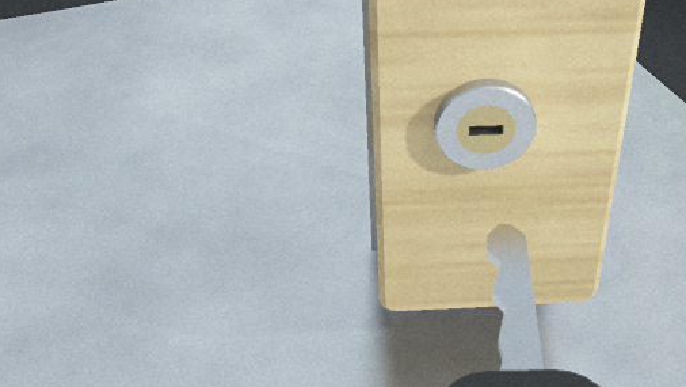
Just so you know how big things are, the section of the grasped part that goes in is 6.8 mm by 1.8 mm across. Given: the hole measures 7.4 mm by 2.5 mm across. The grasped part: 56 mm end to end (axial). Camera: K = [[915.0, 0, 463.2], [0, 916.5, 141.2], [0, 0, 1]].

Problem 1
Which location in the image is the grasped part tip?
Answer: (503, 228)
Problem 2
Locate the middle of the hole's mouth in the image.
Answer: (486, 130)
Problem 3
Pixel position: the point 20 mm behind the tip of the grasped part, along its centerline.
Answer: (513, 315)
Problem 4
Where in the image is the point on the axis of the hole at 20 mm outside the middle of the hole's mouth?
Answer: (498, 189)
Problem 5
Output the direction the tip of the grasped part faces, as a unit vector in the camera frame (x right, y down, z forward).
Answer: [-0.03, -0.58, 0.81]
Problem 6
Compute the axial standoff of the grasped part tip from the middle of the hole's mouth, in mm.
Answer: 42
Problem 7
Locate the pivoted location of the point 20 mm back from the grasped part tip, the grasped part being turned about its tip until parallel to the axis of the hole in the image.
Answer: (521, 316)
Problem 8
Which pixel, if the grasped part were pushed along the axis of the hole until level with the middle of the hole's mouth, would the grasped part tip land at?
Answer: (477, 92)
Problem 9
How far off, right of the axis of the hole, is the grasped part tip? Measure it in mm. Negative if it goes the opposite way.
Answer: 0
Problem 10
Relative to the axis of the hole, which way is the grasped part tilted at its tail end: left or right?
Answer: left
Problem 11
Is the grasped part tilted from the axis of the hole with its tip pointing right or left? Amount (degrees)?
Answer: 3° right
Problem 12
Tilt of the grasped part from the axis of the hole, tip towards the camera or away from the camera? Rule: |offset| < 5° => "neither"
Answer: neither
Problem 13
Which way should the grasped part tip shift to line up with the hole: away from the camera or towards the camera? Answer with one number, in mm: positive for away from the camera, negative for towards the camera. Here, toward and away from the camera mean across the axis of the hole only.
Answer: +10
